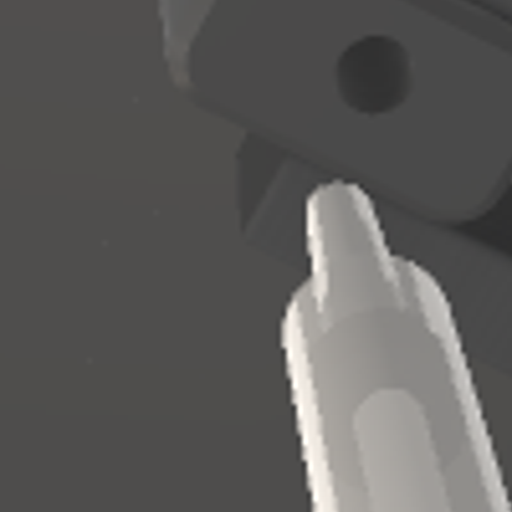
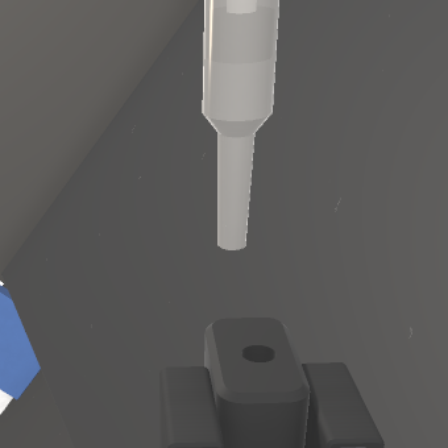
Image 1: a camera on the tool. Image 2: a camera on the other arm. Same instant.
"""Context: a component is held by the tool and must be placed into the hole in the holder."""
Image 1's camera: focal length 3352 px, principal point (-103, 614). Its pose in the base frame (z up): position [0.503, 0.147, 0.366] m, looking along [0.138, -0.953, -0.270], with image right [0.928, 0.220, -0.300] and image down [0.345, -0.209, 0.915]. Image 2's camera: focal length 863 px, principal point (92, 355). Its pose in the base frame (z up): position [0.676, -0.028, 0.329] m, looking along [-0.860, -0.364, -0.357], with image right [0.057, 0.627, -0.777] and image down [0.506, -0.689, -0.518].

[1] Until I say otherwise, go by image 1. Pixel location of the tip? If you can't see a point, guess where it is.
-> (338, 213)
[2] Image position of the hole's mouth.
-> (374, 75)
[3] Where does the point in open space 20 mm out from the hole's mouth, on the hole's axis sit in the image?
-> (403, 168)
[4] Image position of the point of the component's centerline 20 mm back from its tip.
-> (366, 325)
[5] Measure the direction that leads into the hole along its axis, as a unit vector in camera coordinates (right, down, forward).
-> [0.03, -0.45, 0.89]
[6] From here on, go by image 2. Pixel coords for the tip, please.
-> (231, 244)
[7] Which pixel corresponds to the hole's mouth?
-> (258, 353)
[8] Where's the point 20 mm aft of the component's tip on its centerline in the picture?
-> (237, 117)
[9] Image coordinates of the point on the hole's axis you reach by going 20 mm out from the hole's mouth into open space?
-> (265, 241)
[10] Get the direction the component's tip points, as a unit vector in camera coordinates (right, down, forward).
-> [0.05, 0.86, 0.51]
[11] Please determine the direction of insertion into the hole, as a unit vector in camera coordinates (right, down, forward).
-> [0.05, 0.86, 0.51]
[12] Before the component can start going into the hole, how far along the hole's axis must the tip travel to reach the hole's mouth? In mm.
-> 19 mm
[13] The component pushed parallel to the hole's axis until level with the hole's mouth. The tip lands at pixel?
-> (227, 348)
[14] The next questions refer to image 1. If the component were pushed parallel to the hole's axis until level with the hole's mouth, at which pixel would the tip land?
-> (316, 122)
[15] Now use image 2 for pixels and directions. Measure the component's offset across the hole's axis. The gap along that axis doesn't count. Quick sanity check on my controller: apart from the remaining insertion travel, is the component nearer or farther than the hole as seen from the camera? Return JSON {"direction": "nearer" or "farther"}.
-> {"direction": "farther"}
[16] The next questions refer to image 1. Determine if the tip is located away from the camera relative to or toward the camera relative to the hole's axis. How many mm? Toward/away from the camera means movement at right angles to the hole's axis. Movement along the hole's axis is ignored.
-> away, 2 mm
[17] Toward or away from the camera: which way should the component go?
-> Toward the camera
